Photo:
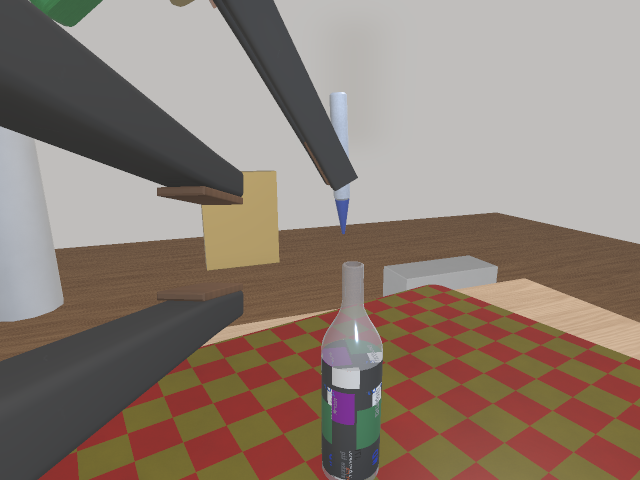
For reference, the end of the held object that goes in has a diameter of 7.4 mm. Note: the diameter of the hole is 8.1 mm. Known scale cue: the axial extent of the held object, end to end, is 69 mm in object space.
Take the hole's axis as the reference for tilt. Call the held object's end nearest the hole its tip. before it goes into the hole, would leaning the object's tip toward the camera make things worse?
no
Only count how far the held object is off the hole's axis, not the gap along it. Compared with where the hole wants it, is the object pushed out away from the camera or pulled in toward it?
Pushed out
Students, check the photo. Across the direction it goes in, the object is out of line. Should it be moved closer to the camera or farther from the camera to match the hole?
Closer
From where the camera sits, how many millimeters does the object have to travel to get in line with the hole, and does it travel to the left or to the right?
5 mm, to the right
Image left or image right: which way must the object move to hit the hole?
Image right
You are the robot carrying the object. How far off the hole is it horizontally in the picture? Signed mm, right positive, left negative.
-5 mm
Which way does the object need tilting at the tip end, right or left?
Left
